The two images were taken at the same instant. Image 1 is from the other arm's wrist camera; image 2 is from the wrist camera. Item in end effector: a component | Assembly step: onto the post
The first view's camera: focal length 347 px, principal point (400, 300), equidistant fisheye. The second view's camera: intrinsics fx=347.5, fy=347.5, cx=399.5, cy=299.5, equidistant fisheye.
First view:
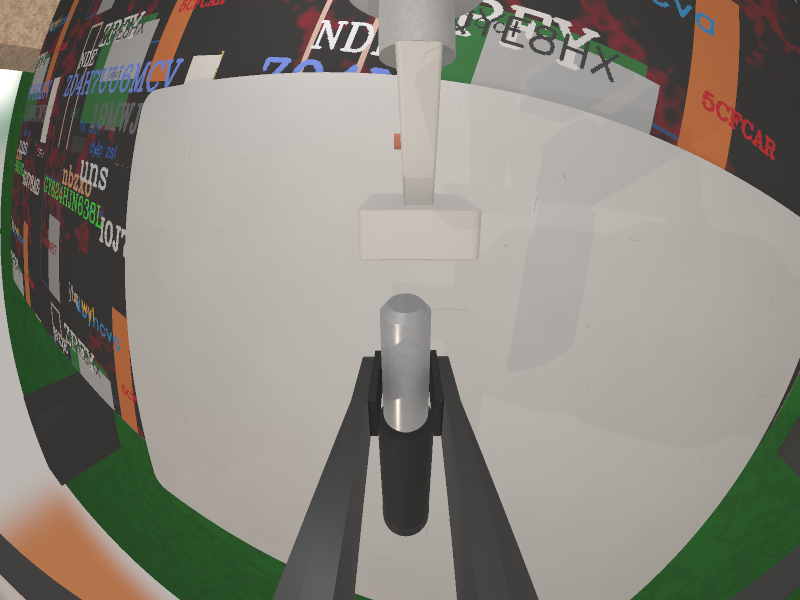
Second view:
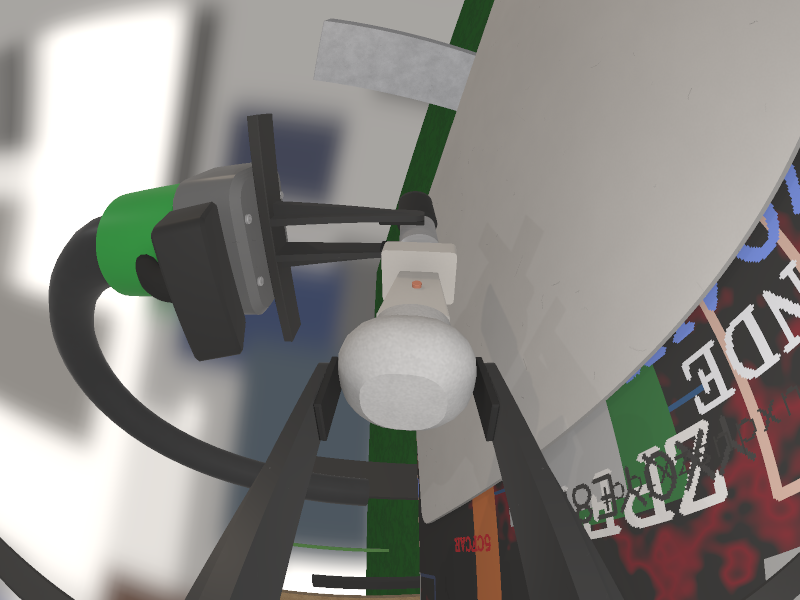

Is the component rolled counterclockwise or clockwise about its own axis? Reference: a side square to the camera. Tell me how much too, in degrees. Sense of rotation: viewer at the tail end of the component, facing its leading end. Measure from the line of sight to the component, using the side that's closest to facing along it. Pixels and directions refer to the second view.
counterclockwise, 5°
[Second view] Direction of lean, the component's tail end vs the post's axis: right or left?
left
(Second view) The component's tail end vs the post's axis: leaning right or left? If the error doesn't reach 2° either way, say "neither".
left
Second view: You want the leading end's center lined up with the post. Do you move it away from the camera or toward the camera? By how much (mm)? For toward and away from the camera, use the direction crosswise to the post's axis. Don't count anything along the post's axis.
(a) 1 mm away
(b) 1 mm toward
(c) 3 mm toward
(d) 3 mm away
c
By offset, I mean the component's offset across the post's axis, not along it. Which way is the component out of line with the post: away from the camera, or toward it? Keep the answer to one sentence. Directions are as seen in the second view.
It is out of line away from the camera.
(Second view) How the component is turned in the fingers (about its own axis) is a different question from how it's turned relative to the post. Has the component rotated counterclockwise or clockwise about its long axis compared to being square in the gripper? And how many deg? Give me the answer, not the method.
0°
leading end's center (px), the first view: (417, 241)
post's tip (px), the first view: (405, 302)
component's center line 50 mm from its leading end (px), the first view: (416, 28)
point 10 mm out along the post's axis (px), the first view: (405, 262)
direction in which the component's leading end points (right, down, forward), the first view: [0.01, 0.92, 0.40]
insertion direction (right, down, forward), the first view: [0.01, 0.95, 0.32]
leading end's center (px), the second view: (419, 267)
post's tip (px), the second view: (419, 248)
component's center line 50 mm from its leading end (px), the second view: (411, 339)
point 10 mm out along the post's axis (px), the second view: (420, 257)
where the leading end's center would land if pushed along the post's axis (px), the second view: (418, 253)
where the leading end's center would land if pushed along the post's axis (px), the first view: (417, 302)
